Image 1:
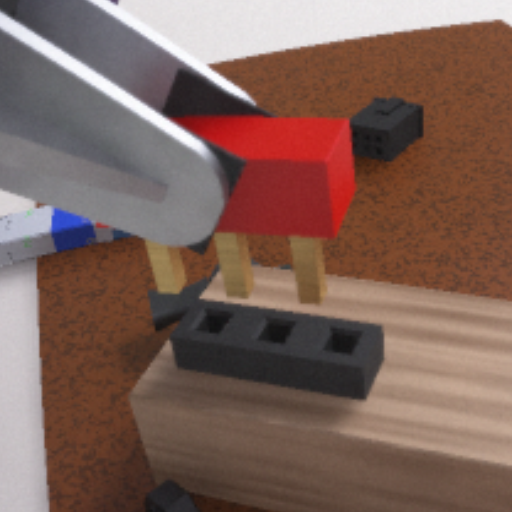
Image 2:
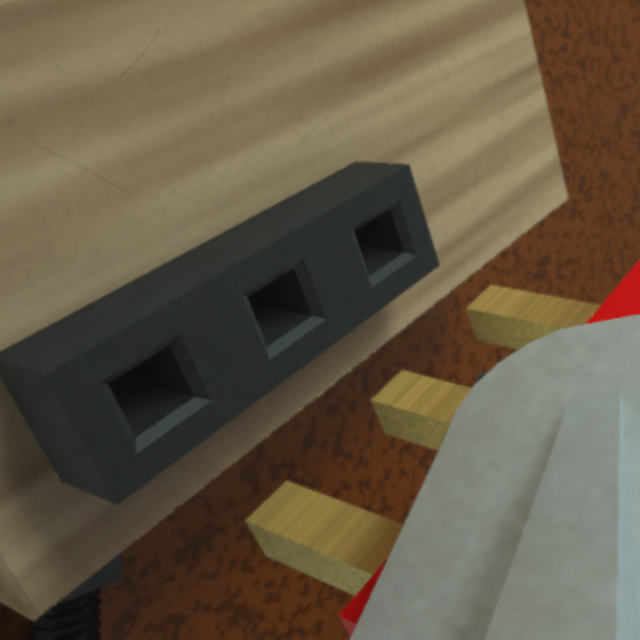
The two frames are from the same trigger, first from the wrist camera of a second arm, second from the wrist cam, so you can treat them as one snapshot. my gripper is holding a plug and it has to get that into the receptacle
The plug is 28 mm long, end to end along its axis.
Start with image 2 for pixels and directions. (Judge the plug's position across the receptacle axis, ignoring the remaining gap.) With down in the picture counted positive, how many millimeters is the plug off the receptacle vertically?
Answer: 5.6 mm
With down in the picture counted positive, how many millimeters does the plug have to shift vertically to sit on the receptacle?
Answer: -5.6 mm
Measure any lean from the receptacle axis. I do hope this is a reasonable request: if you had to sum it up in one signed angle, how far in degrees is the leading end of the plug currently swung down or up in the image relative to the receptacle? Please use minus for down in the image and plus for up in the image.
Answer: +1.8°
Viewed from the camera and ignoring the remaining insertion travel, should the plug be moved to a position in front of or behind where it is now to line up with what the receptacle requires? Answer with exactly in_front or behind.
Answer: in_front
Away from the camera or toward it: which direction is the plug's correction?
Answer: Toward the camera.
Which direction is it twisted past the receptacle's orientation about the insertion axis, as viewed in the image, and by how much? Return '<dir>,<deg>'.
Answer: counterclockwise,4.5
